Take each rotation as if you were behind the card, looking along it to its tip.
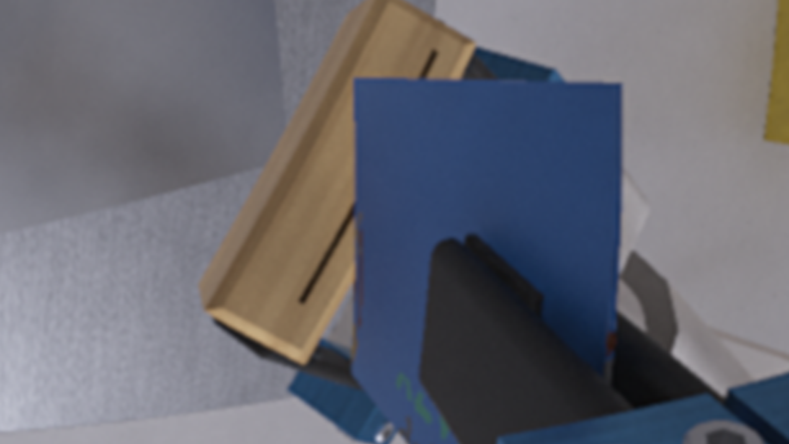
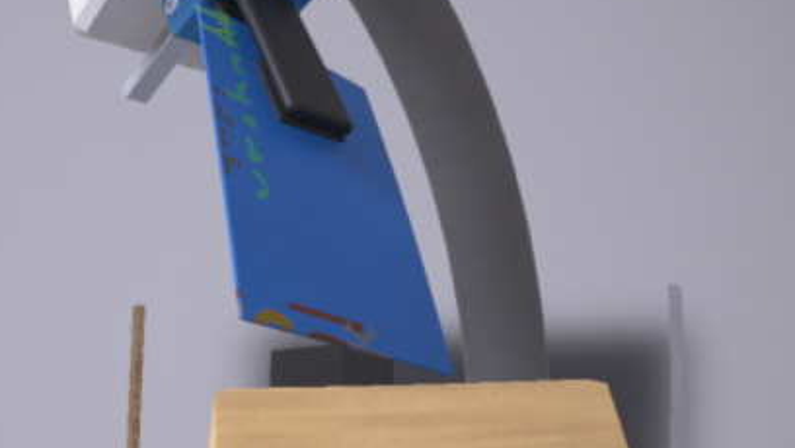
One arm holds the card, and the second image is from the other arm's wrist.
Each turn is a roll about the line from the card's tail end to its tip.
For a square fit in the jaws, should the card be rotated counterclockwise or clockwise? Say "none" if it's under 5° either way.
none

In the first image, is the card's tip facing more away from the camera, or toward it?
Away
